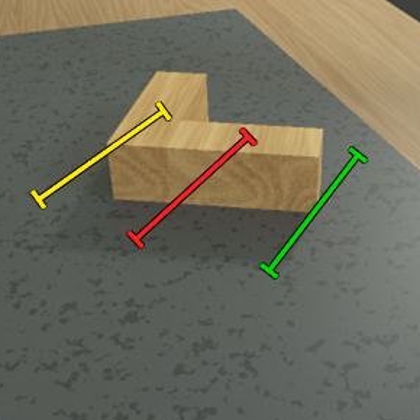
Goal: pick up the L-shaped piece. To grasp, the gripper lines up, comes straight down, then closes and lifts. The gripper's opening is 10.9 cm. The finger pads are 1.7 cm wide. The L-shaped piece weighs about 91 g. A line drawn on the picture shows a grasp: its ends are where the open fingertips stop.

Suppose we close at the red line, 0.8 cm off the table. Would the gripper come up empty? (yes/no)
no
